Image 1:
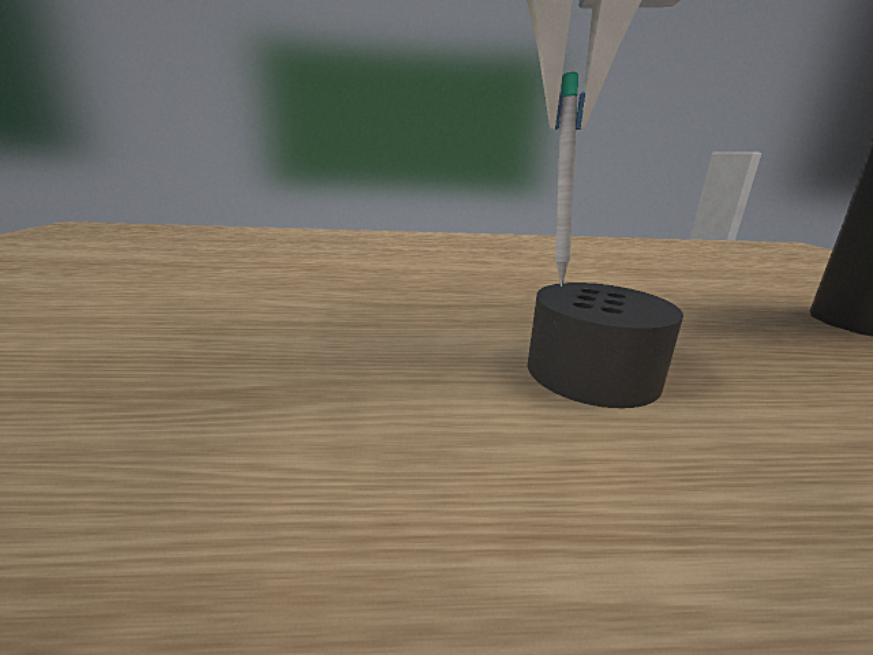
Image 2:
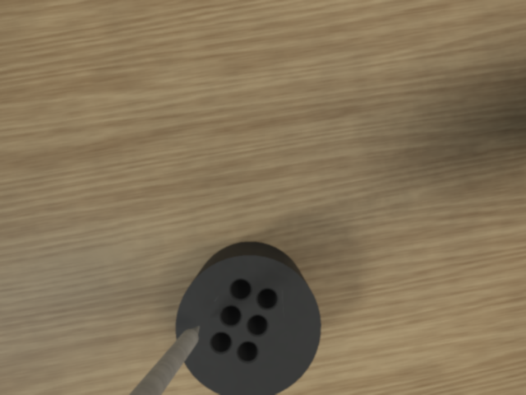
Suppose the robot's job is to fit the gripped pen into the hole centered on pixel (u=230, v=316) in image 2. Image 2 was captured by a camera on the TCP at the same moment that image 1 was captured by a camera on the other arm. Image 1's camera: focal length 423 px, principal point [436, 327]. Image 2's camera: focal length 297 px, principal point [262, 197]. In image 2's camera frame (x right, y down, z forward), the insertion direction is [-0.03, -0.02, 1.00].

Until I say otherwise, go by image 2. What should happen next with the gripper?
Tilt the gripped pen's back end 7° right and 3° to the far side, pivoting on its leading end. Move the gripped pen 14.9 mm right and 7.4 mm to the near side. Then push it straight in.
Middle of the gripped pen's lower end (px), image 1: [561, 286]
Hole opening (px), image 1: [586, 297]
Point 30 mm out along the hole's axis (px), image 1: [595, 247]
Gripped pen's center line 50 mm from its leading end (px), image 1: [565, 198]
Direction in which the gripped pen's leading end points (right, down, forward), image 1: [0.04, 0.96, 0.29]
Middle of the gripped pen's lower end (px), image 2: [198, 326]
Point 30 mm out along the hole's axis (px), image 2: [225, 344]
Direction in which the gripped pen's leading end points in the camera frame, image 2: [0.06, 0.07, 1.00]
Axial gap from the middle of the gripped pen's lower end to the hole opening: 6.3 mm
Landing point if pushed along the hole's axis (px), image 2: [200, 321]
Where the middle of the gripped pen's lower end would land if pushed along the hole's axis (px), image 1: [559, 296]
